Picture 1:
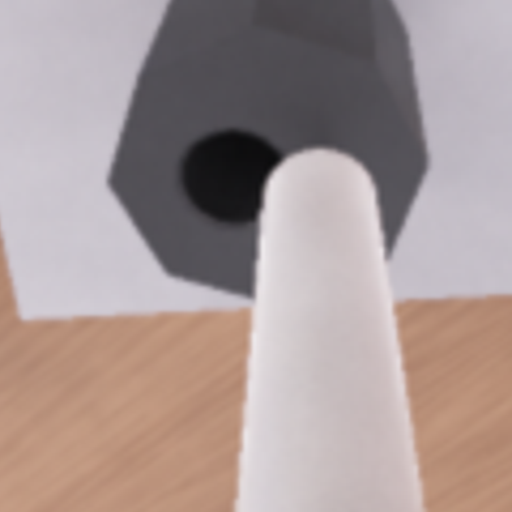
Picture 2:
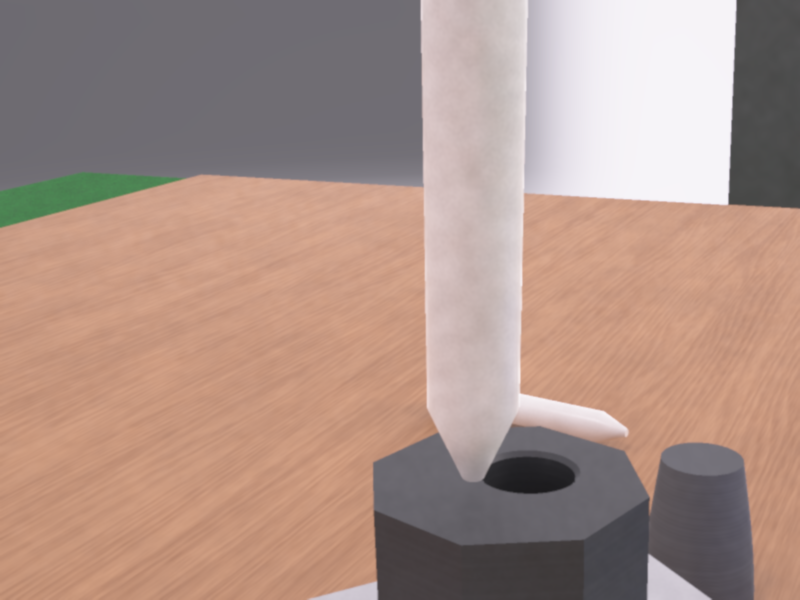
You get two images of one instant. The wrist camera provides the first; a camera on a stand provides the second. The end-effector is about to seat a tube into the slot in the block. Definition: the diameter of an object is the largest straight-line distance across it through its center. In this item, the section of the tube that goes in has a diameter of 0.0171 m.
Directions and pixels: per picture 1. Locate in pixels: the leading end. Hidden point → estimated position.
(318,162)

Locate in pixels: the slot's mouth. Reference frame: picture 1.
(234,181)

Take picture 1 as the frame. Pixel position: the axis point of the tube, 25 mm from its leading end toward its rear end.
(320,229)

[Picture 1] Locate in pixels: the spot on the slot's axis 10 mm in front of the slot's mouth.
(228,212)

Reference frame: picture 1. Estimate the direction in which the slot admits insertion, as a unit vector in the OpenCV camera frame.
[0.00, -0.39, 0.92]

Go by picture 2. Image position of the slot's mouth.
(528,471)

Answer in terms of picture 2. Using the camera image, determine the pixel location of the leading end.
(472,476)

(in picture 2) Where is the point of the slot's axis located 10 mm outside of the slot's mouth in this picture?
(527,425)

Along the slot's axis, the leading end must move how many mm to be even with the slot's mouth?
4.4 mm

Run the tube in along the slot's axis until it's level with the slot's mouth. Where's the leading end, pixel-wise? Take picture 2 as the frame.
(473,497)

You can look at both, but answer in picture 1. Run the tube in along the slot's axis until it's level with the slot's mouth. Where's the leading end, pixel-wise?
(319,150)

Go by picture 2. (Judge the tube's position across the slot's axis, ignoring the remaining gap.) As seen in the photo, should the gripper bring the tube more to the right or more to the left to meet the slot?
It should bring it more to the right.

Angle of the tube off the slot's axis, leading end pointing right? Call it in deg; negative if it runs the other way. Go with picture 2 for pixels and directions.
-1

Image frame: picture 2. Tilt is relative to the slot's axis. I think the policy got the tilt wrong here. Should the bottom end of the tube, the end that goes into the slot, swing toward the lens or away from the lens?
toward

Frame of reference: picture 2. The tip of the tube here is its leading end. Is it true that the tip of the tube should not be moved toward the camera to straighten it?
No

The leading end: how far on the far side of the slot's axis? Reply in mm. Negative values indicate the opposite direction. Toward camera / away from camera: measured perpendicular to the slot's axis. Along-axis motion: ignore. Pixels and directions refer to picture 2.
-11.9

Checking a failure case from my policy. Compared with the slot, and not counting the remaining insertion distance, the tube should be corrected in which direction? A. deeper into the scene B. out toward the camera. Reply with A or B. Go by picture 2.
A
